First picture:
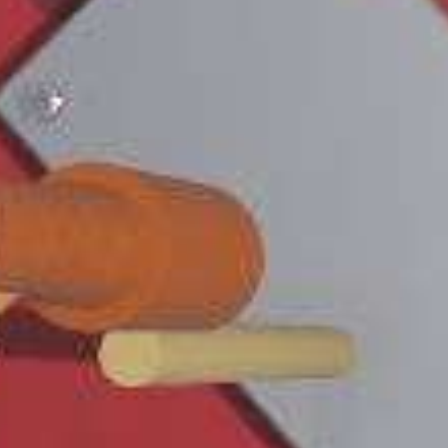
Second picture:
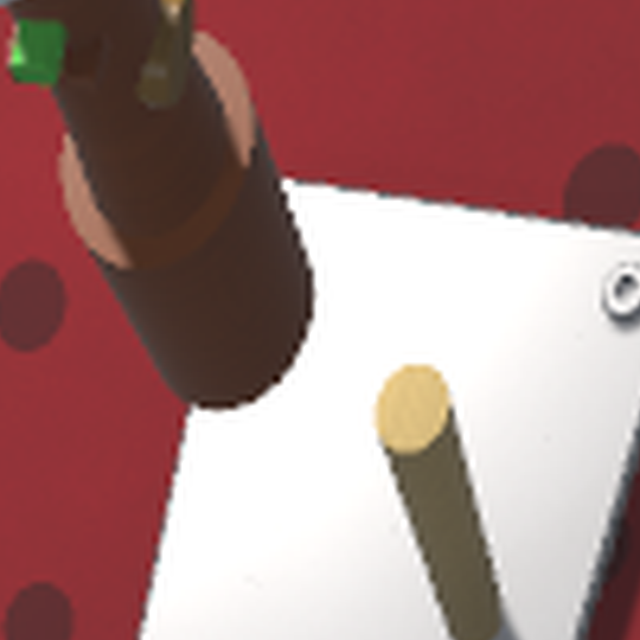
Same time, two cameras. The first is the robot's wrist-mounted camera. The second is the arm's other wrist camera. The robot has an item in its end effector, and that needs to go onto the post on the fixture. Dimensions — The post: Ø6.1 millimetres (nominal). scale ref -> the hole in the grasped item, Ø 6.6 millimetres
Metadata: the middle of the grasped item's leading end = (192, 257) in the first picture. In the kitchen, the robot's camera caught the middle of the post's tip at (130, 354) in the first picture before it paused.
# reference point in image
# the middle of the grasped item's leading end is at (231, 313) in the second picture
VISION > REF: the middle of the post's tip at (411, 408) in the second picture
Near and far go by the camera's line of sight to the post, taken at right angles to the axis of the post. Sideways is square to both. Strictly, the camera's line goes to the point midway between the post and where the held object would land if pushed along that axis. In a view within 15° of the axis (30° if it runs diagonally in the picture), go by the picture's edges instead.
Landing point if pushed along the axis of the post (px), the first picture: (236, 262)

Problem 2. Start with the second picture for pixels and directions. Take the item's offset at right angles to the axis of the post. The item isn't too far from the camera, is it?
Yes, it is.

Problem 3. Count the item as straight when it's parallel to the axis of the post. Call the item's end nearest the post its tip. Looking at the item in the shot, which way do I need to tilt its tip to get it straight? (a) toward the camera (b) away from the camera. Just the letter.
b

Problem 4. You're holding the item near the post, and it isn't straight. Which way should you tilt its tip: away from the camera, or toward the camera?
away
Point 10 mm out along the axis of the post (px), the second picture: (397, 359)
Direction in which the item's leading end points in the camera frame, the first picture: [0.13, -0.03, 0.99]

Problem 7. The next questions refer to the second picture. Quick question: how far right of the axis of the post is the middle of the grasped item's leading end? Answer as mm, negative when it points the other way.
-9.8

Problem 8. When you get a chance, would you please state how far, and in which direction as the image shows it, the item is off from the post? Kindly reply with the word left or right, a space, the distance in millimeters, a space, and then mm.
left 9.8 mm
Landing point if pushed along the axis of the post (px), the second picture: (257, 368)
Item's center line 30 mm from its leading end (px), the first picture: (58, 243)
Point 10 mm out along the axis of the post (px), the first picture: (85, 354)
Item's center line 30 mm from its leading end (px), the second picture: (131, 98)
